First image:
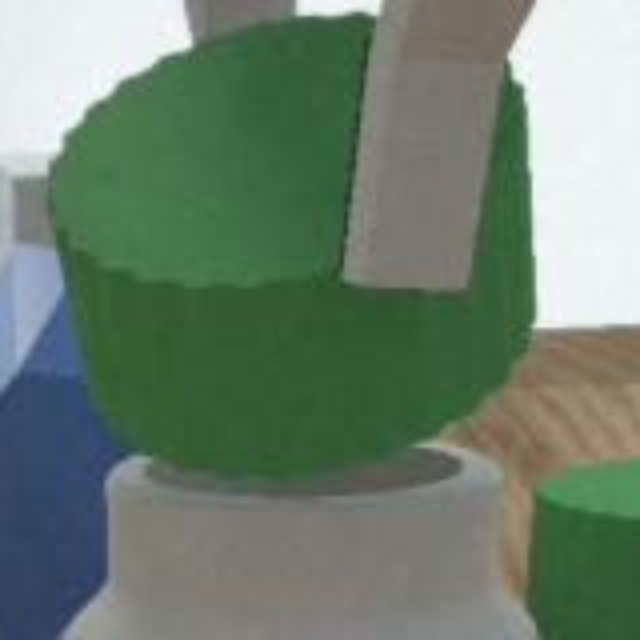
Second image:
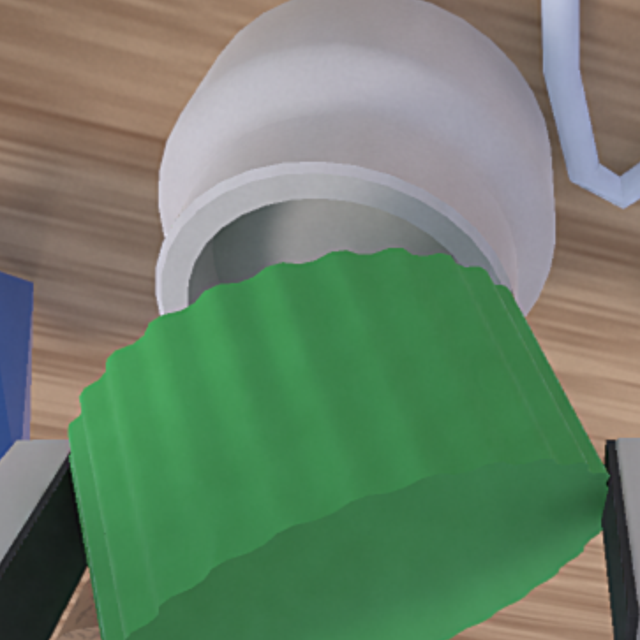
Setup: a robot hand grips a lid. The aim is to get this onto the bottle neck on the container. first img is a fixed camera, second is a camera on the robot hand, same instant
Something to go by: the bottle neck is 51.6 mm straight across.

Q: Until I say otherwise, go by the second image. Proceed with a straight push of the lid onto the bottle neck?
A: Not yet. Tilt the lid's tail end 27.5° to the left and 8.0° toward the viewer, pivoting on its leading end. Then slide it straight on.
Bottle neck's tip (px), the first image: (302, 466)
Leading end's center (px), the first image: (306, 335)
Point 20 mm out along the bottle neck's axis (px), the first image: (305, 307)
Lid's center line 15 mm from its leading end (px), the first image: (293, 232)
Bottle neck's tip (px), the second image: (338, 326)
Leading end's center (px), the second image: (318, 406)
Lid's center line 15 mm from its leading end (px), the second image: (353, 507)
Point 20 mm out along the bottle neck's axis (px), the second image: (313, 427)
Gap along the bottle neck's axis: 17 mm
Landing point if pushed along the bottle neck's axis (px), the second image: (338, 325)
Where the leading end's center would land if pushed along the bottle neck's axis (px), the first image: (303, 466)
